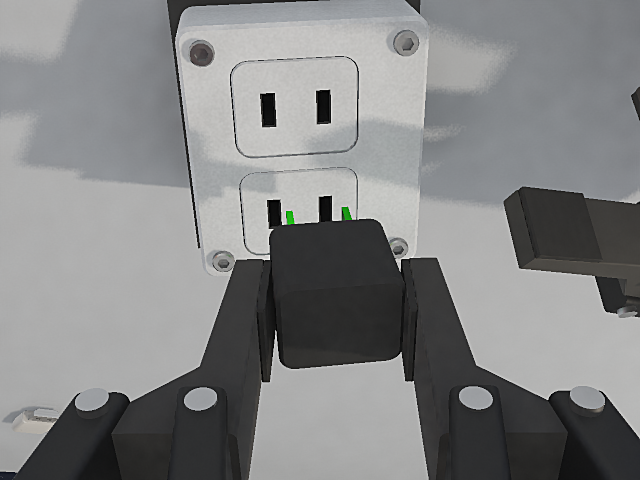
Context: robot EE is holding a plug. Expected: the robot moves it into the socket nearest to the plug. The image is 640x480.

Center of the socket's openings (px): x=300, y=212
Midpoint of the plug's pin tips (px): x=317, y=220
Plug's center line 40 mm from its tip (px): x=341, y=326
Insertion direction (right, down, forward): [-0.11, -0.50, 0.86]
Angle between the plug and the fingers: 7.5°
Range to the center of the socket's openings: 17.5 cm
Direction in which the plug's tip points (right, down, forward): [-0.11, -0.50, 0.86]
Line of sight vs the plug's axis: 29.5°
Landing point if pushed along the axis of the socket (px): x=311, y=194
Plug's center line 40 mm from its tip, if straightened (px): x=341, y=326
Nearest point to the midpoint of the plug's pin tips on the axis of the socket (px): x=305, y=239
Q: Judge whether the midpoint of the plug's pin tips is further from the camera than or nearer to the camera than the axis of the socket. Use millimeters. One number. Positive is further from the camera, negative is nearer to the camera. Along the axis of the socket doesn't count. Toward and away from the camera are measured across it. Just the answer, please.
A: -4
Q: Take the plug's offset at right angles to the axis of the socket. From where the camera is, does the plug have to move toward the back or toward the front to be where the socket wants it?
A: back
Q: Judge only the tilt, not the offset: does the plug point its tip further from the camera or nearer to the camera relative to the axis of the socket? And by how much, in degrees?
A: 0.0°
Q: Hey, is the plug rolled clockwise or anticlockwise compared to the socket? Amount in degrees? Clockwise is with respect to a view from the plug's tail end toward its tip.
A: 0.0°
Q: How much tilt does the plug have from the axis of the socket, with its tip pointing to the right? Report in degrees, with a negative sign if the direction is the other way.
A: -0.1
